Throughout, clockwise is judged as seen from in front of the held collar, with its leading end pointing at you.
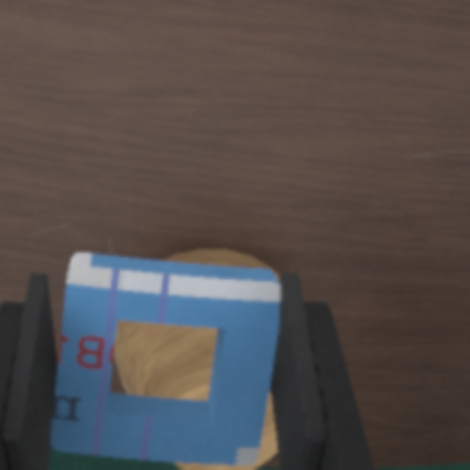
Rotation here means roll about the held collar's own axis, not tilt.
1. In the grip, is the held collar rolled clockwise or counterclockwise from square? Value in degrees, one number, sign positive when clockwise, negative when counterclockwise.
-6
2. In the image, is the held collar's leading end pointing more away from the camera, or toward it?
away
